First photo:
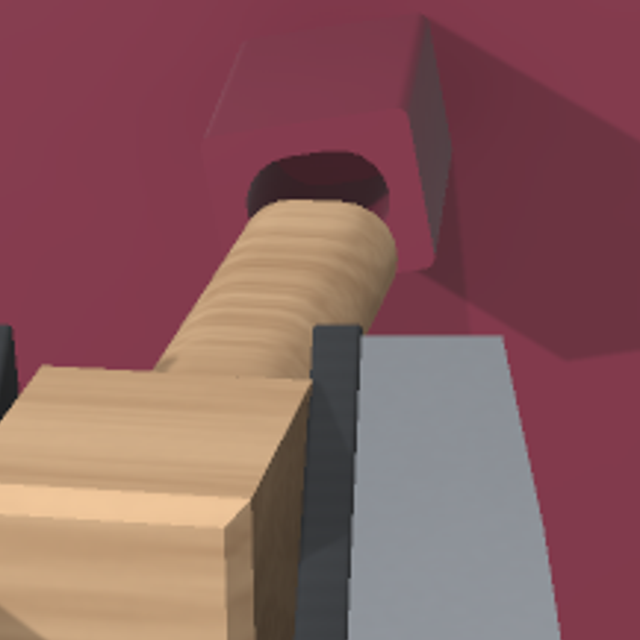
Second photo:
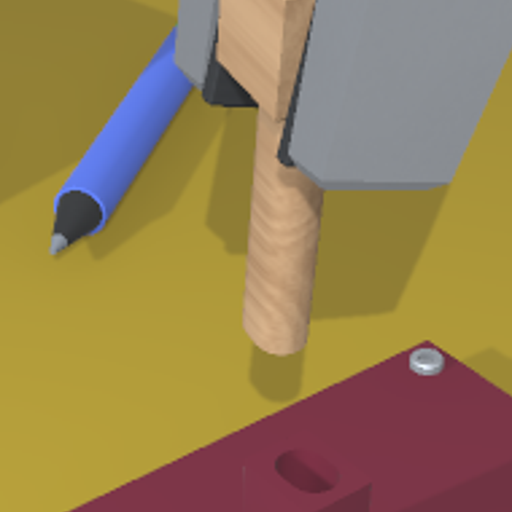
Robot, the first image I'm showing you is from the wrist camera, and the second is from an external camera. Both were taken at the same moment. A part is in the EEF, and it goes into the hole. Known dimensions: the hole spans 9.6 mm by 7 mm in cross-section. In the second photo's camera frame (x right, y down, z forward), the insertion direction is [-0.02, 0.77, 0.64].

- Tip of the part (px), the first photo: (319, 255)
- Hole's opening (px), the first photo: (318, 203)
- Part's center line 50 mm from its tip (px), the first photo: (108, 625)
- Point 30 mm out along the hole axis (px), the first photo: (271, 371)
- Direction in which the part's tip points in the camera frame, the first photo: [0.15, -0.37, 0.92]
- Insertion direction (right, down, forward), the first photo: [0.05, -0.38, 0.92]
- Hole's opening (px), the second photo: (307, 470)
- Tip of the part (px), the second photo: (274, 330)
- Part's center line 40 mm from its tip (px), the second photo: (301, 43)
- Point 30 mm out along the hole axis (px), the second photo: (317, 279)
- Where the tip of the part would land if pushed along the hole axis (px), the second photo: (269, 471)
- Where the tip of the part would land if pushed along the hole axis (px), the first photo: (349, 138)
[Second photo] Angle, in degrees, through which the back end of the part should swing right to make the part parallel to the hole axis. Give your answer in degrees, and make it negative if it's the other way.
-3
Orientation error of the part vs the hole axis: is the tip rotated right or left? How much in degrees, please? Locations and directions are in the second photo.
Left, 3°
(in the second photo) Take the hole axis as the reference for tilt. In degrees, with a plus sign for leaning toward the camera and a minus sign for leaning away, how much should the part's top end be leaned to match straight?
-5°
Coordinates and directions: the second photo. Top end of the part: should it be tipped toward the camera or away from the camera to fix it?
away
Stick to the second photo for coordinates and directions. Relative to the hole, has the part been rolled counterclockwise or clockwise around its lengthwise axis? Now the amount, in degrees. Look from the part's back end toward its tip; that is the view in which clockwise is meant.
Clockwise, 10°
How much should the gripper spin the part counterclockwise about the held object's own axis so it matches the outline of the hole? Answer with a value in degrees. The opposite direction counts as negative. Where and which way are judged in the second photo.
+10
